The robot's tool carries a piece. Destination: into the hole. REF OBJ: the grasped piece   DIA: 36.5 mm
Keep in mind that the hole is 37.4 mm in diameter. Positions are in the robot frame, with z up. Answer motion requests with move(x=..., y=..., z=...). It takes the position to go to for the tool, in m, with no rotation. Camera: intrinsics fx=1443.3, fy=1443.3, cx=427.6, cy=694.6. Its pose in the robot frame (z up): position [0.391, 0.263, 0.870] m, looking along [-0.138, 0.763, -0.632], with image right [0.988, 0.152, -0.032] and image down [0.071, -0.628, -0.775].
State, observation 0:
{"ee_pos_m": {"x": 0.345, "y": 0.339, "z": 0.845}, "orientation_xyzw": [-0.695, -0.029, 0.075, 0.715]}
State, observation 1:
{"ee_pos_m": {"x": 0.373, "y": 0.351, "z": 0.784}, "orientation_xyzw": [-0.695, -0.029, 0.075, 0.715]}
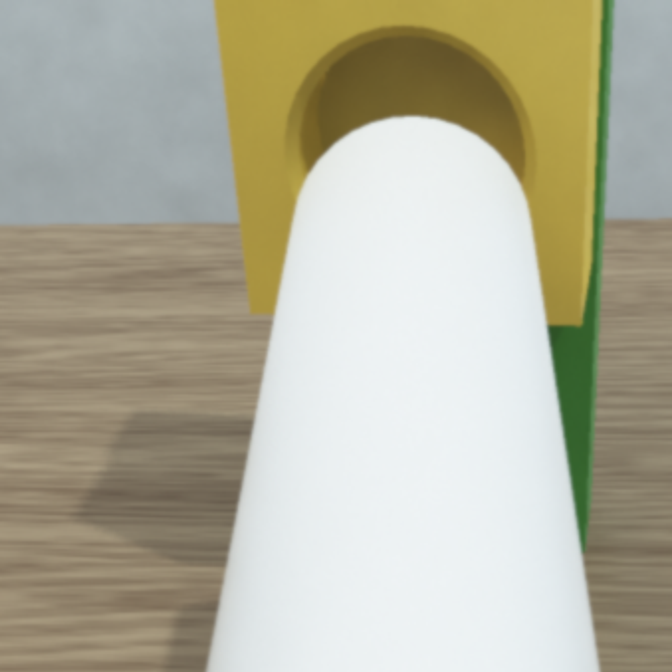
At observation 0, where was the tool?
{"x": 0.345, "y": 0.339, "z": 0.845}
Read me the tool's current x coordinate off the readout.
0.373 m
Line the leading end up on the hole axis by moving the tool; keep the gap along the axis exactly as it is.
move(x=0.369, y=0.351, z=0.789)
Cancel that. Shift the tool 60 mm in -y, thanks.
move(x=0.373, y=0.291, z=0.784)
